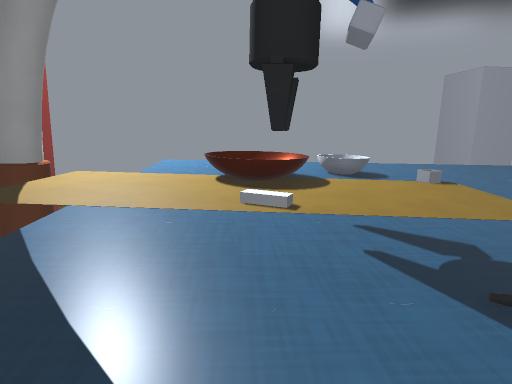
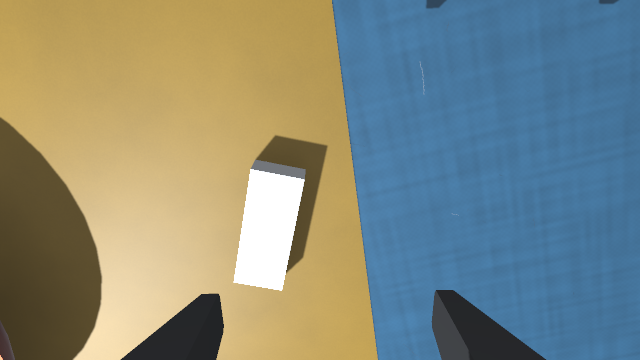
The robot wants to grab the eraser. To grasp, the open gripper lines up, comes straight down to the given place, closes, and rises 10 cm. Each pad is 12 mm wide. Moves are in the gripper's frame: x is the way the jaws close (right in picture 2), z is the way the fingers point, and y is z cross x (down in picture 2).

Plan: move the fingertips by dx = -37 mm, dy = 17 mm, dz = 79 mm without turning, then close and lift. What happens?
It's held firmly, and lifts cleanly.

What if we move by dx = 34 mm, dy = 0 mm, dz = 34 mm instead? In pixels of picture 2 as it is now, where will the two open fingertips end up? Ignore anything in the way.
(340, 243) and (504, 241)

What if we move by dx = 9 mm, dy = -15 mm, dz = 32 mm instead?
(267, 208) and (439, 205)

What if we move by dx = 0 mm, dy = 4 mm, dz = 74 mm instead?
(261, 207) and (389, 205)

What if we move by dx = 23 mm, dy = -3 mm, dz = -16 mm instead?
(303, 346) and (552, 343)
